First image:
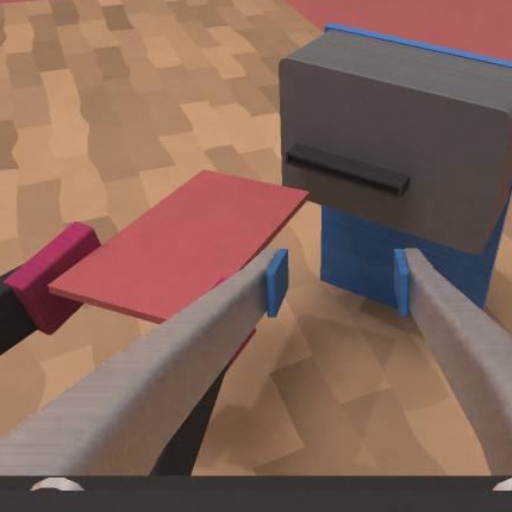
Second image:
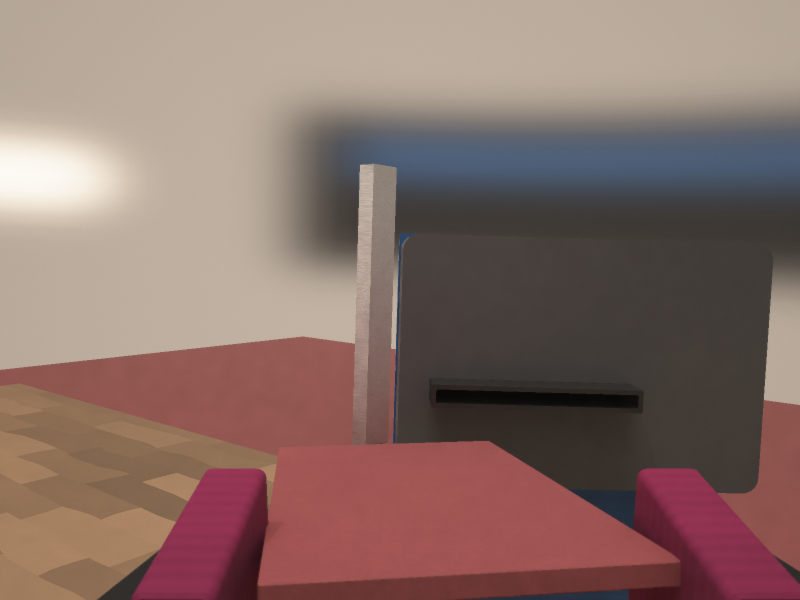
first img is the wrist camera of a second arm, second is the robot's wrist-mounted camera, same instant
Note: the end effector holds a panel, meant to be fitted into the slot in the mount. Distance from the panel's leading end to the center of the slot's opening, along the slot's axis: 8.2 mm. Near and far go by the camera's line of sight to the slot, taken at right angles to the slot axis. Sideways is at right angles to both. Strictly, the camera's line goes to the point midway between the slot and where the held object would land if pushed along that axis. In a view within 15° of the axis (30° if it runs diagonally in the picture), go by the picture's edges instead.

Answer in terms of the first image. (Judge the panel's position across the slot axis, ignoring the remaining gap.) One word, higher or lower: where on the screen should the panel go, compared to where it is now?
lower
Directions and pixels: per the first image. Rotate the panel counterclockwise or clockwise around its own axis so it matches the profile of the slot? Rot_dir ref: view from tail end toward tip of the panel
Clockwise
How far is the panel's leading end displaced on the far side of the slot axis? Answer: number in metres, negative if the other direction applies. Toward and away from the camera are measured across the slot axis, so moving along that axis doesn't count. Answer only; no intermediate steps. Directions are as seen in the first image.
0.035
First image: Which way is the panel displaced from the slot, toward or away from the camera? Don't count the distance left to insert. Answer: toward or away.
away
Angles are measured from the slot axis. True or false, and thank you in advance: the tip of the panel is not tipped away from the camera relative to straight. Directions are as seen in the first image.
False
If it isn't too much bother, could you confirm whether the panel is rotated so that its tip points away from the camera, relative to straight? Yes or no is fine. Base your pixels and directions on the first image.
Yes
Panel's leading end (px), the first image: (255, 183)
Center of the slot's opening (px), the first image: (341, 175)
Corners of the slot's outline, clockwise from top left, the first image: (288, 155), (398, 188), (398, 196), (288, 162)
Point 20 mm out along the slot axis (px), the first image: (319, 197)
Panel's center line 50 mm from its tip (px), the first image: (197, 236)
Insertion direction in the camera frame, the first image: [0.43, -0.52, 0.74]
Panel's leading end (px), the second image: (385, 450)
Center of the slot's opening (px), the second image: (537, 399)
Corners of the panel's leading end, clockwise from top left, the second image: (279, 447), (488, 440), (488, 453), (279, 460)
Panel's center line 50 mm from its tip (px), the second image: (416, 495)
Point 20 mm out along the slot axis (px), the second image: (554, 416)
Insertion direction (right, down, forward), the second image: [-0.01, -0.07, 1.00]
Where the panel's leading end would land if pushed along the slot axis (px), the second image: (386, 441)
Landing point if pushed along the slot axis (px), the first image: (265, 175)
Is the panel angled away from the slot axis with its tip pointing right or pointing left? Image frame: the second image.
Left
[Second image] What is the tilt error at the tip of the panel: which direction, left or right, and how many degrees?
Left, 7.1°
